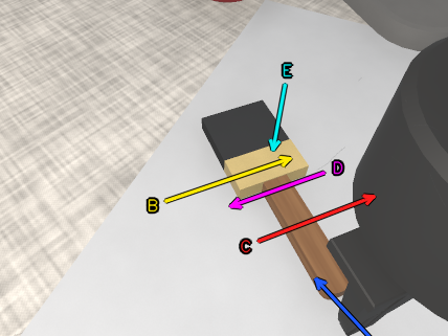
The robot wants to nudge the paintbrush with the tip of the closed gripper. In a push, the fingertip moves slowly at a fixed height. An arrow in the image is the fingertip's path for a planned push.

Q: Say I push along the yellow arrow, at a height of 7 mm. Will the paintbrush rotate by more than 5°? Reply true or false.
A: true
